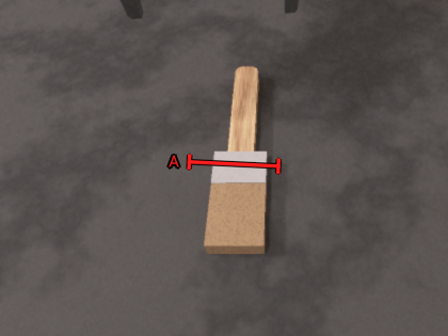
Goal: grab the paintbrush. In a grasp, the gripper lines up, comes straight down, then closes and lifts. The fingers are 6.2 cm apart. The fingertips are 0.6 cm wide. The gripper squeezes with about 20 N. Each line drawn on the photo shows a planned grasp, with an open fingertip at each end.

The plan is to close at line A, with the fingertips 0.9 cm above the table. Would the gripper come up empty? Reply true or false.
false
